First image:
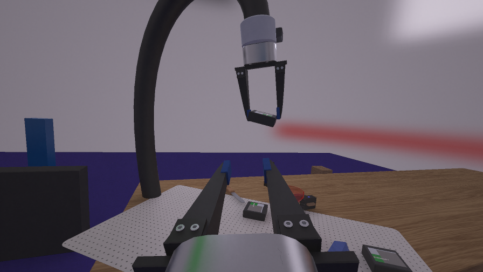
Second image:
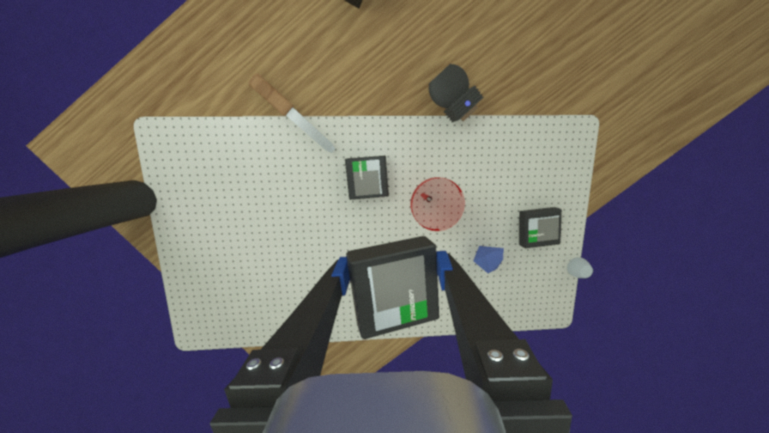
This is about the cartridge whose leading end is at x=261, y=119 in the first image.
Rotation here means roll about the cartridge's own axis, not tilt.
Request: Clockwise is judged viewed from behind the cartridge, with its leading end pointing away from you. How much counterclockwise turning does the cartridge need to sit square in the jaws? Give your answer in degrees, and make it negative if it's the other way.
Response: -18
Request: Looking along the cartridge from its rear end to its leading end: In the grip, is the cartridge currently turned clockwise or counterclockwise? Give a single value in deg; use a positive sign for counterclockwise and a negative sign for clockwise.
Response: 18
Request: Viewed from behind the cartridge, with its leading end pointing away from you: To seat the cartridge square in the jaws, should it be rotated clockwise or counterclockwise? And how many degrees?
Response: 18° clockwise
